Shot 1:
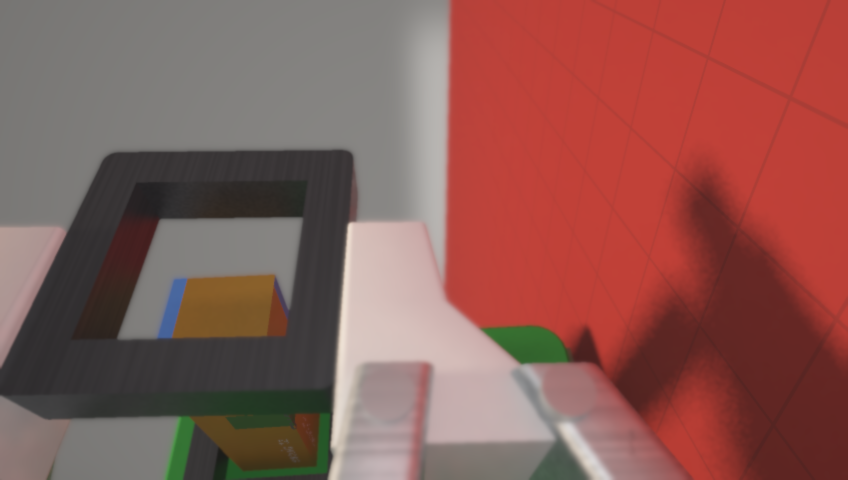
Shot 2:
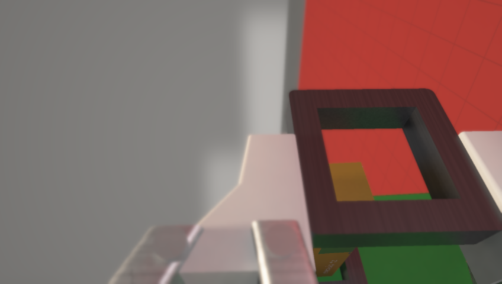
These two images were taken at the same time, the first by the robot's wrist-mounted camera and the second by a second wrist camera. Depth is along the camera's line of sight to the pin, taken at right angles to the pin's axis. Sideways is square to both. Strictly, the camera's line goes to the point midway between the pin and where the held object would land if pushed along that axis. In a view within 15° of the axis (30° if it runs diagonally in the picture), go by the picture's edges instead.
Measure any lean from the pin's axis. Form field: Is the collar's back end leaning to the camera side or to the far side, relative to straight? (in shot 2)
The back end leans 2° to the camera side.
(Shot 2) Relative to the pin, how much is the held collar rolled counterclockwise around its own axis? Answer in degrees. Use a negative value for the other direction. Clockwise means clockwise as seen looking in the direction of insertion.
-2
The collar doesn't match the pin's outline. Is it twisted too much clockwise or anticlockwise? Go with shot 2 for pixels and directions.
clockwise
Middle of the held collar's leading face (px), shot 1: (222, 285)
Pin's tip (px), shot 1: (215, 320)
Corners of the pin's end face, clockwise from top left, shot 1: (173, 278), (275, 273), (262, 367), (146, 373)
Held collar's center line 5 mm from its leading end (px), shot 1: (209, 262)
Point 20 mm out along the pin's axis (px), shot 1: (158, 227)
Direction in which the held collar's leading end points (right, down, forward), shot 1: [-0.01, 0.60, 0.80]
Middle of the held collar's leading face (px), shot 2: (368, 168)
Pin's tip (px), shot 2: (339, 189)
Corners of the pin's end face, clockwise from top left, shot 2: (302, 164), (360, 162), (380, 217), (314, 221)
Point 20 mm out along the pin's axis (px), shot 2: (366, 134)
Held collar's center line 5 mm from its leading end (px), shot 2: (376, 155)
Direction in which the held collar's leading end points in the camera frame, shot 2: [-0.01, 0.60, 0.80]
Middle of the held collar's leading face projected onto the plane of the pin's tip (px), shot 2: (355, 190)
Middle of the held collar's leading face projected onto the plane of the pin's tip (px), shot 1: (242, 322)
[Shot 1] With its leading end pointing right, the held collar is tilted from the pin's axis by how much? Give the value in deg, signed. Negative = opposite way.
1
